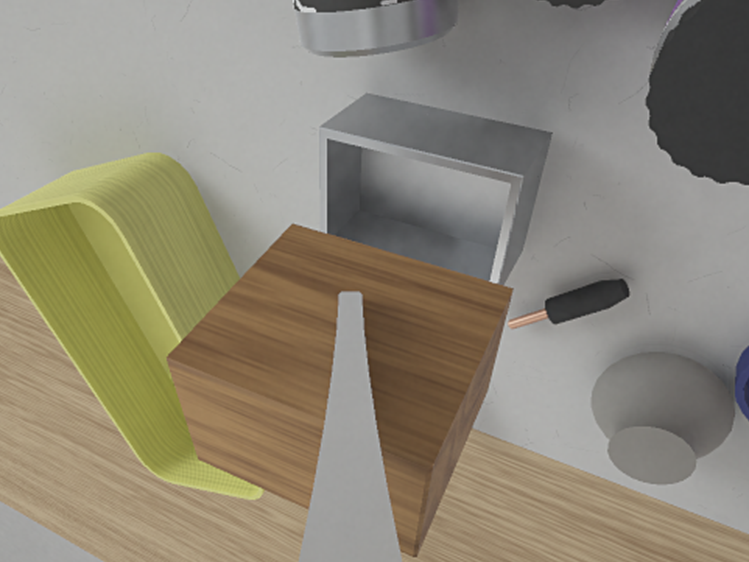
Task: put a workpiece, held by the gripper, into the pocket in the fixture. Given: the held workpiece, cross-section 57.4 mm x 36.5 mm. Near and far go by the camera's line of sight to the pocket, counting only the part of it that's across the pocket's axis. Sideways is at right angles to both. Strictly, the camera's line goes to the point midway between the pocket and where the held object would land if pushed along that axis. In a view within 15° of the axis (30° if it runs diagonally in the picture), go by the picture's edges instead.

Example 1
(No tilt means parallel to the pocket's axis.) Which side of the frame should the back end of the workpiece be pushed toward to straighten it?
Left
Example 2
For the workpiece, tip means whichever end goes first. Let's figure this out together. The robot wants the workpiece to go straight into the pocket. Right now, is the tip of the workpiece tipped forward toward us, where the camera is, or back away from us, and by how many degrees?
Forward toward us, 3 degrees.
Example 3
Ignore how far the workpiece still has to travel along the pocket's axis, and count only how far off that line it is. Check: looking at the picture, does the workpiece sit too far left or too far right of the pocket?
Too far right
